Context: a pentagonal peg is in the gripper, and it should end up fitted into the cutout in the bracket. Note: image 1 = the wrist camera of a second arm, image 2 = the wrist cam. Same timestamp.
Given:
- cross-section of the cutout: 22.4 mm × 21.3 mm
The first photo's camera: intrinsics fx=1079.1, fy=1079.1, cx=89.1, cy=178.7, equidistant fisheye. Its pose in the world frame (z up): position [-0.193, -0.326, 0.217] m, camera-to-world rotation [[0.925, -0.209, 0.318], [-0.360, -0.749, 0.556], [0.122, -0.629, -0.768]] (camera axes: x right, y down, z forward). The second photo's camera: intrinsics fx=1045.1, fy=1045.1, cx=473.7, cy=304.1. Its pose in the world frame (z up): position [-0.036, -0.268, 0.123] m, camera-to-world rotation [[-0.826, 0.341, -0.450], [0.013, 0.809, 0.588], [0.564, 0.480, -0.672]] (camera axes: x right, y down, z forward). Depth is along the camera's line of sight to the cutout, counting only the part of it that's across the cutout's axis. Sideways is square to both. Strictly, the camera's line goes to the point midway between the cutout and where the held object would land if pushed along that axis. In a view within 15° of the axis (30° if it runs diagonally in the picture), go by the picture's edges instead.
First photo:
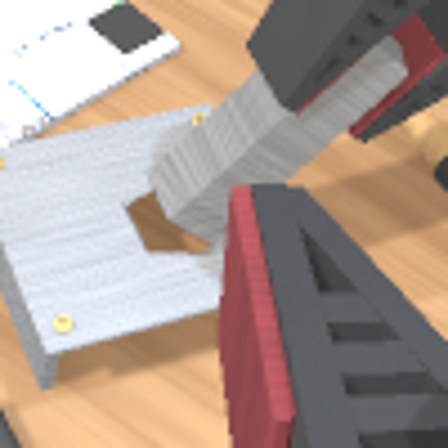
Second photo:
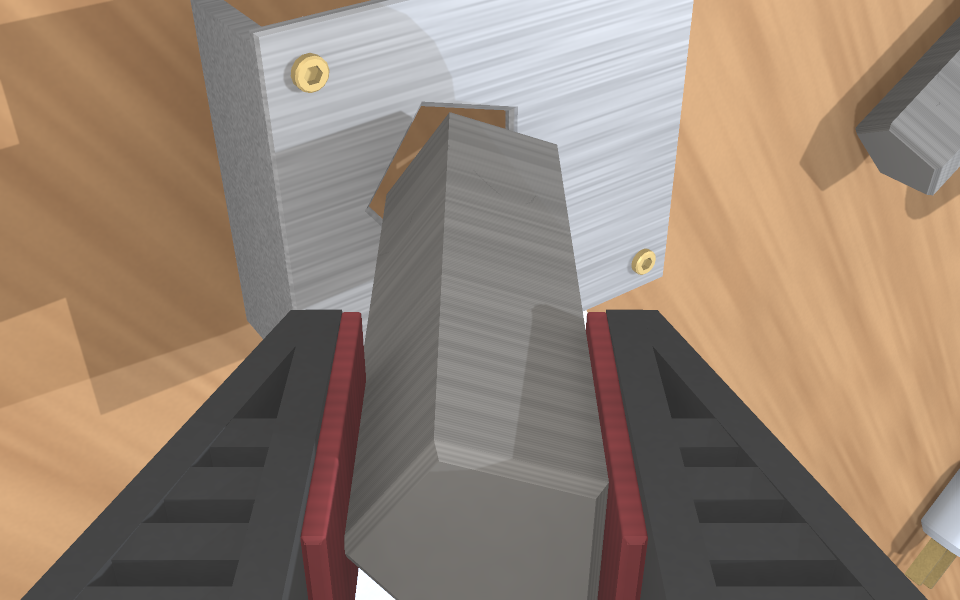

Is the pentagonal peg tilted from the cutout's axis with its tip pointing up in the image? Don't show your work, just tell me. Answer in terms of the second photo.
yes
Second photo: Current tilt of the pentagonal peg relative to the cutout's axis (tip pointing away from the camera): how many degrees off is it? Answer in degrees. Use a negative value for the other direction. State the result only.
27
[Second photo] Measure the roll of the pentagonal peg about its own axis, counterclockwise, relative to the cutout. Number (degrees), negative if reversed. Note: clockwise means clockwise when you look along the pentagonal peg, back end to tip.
-1
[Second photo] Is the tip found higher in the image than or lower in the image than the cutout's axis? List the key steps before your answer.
Tip at (479, 190), cutout at (452, 181)
Gap along the axis ≈ 5.9 mm
Pushed straight in, it lands at (453, 171)
Its miss has a component of 8.3 px up in the image
Scale that way ≈ 7.87 px/mm
Offset = 8.3 / 7.87 = 1.1 mm
Answer: higher
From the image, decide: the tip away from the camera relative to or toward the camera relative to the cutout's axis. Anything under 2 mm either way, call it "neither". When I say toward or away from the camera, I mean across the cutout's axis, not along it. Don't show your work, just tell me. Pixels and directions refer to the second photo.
neither
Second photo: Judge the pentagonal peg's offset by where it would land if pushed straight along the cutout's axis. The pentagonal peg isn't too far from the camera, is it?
No, it isn't.
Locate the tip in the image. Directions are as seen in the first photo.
(181, 206)
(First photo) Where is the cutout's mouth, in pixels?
(175, 217)
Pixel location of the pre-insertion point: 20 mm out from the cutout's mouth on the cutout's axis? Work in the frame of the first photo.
(191, 161)
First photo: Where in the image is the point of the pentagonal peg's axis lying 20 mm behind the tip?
(243, 150)
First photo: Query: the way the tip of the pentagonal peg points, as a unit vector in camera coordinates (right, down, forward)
[-0.64, 0.61, 0.48]
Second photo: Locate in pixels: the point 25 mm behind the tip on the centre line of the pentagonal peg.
(480, 303)
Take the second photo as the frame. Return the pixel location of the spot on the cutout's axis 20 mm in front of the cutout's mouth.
(547, 251)
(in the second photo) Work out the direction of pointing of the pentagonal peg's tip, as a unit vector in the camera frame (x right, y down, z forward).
[0.00, -0.56, 0.83]
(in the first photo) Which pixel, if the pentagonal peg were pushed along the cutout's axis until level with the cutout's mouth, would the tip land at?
(176, 221)
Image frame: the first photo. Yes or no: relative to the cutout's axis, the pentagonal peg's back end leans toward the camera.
no
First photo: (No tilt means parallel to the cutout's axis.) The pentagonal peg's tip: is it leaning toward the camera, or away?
toward
